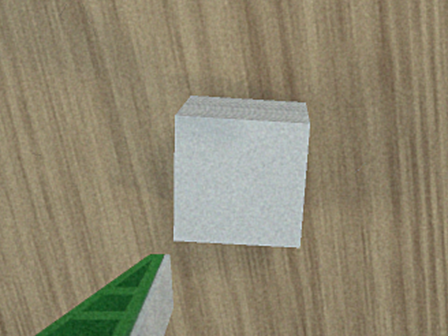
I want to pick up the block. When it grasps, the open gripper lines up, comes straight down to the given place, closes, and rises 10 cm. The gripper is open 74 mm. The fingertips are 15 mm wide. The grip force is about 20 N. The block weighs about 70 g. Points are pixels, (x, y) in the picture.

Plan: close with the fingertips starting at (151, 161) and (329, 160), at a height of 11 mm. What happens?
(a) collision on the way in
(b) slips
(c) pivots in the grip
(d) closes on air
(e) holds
e
